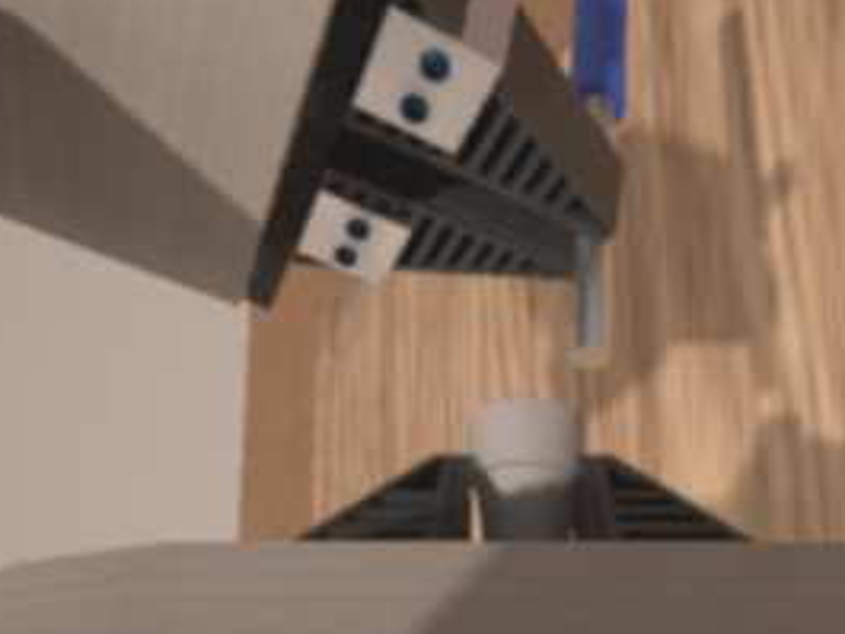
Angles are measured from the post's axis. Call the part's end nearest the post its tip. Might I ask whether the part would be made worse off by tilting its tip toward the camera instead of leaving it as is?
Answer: Yes
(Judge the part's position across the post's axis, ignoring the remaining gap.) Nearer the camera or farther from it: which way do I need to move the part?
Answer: Farther from it.
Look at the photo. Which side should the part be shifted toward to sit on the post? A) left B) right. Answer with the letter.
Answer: B
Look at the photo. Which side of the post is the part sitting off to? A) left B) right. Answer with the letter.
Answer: A
